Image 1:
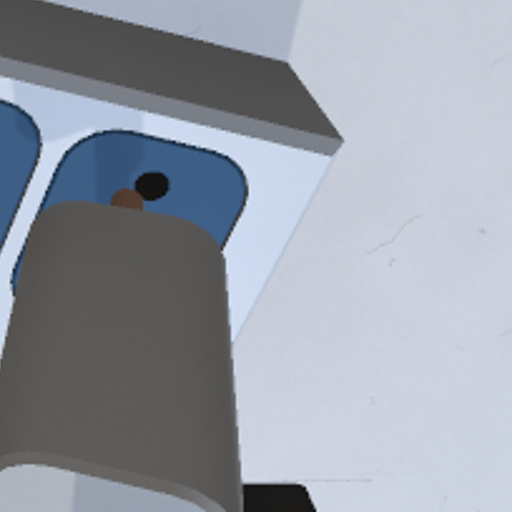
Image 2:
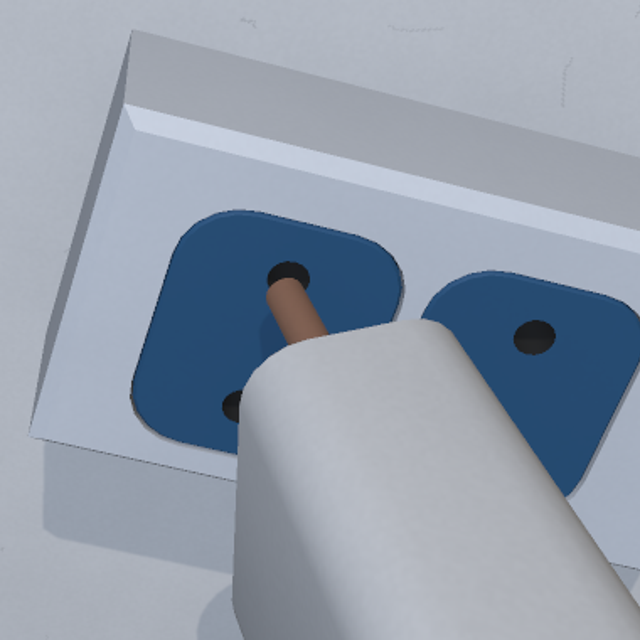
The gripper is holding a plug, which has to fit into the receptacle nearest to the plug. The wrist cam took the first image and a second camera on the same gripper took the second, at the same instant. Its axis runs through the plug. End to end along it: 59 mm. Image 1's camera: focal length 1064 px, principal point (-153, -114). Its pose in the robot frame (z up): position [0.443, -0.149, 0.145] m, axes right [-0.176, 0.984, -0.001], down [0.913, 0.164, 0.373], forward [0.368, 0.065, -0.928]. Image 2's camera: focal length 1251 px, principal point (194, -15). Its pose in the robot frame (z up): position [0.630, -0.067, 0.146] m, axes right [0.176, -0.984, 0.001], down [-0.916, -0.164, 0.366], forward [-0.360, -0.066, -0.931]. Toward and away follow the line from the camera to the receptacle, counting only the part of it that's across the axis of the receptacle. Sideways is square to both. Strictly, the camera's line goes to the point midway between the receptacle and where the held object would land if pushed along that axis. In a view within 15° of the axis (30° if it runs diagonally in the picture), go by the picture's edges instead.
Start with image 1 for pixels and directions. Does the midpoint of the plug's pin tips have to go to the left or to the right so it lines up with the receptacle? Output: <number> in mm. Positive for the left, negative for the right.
-1.7
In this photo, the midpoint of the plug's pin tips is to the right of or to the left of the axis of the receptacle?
Left
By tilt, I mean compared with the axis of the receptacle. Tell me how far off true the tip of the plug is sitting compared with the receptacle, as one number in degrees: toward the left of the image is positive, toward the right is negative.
-13°
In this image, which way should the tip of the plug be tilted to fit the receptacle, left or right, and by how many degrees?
Left, 13 degrees
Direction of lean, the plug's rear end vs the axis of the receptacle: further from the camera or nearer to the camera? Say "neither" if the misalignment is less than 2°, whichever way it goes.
Nearer
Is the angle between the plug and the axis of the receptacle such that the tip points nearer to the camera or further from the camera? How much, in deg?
Further, 11°
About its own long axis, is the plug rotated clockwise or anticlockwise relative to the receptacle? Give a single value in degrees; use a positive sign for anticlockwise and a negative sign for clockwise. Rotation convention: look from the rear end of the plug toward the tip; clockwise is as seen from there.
+16
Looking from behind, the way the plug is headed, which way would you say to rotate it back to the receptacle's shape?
Clockwise.
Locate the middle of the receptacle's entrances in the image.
(127, 238)
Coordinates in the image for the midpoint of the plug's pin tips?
(121, 259)
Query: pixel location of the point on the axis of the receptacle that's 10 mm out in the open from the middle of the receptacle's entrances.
(145, 289)
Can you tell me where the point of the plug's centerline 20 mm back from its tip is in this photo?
(114, 356)
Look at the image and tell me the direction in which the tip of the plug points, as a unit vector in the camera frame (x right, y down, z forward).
[0.28, -0.27, 0.92]
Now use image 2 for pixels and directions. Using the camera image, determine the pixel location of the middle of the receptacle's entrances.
(265, 344)
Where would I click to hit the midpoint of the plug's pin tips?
(279, 354)
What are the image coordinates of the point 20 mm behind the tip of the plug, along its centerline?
(345, 488)
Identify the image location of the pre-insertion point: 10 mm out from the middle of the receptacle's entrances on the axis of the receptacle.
(269, 401)
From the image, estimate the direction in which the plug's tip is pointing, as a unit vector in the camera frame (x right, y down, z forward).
[-0.28, -0.43, 0.86]
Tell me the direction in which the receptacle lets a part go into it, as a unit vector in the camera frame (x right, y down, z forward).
[0.00, -0.37, 0.93]
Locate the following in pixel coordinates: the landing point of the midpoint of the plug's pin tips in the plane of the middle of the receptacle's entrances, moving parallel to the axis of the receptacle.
(277, 337)
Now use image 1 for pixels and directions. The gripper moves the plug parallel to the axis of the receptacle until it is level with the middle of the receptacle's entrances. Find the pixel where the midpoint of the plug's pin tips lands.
(116, 244)
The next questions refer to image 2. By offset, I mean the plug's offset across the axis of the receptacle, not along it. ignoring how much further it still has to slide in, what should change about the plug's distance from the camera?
make it farther
